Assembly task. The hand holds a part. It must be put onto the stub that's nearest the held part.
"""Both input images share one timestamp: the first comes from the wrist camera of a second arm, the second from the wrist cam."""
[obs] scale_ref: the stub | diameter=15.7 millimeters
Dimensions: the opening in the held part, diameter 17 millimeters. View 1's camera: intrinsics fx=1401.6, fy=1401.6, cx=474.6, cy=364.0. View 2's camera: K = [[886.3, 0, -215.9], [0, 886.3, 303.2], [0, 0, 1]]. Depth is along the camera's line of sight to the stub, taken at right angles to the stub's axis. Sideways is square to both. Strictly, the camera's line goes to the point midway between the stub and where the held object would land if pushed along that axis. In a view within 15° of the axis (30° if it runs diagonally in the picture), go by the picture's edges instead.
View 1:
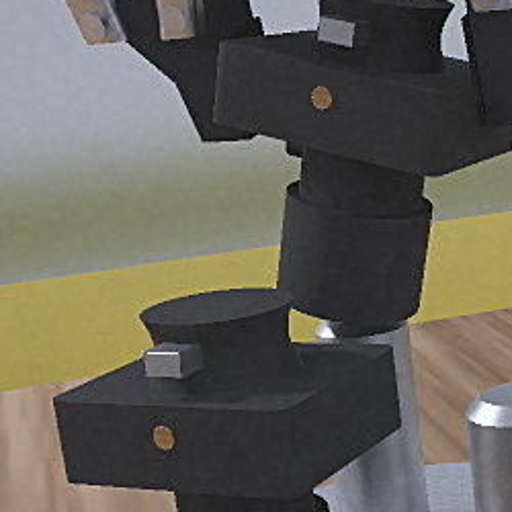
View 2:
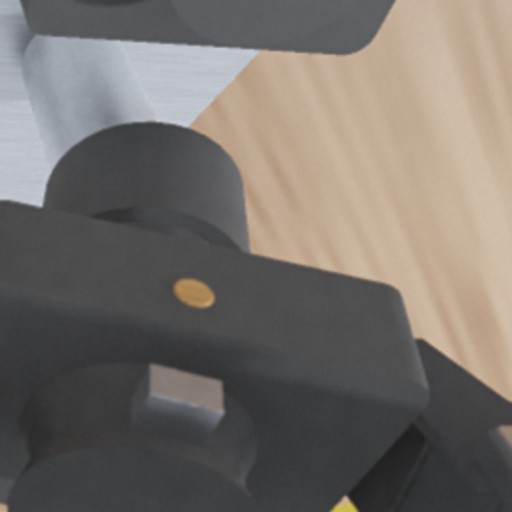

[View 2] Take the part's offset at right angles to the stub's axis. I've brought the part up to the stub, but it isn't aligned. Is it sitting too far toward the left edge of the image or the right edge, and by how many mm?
The right edge, 2 mm
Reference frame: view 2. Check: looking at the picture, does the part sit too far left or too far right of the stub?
Too far right
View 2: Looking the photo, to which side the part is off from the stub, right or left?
Right
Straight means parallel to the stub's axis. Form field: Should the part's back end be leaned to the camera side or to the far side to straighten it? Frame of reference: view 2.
The back end should be leaned 8° to the far side.
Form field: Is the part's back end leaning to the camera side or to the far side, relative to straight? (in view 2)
The back end leans 8° to the camera side.
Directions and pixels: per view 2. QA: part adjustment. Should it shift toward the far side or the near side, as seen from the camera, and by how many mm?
Far side, 2 mm
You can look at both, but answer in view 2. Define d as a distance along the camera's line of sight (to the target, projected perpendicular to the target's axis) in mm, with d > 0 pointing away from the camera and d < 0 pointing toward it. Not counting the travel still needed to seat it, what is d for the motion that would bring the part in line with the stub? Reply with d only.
2
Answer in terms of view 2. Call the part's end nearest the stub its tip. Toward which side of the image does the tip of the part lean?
Right
